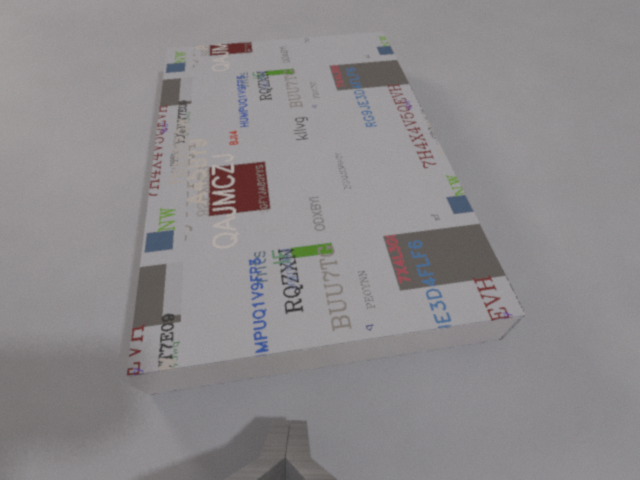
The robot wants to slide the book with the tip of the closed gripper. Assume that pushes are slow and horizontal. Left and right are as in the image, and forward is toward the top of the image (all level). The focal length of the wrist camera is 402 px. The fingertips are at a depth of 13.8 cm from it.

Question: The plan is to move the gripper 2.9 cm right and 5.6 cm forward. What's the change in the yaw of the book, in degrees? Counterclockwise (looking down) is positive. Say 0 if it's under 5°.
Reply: 9

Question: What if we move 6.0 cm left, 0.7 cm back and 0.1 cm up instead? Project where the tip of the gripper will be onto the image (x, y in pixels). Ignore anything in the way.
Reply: [108, 465]

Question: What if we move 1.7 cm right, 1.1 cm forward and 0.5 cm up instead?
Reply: [339, 405]
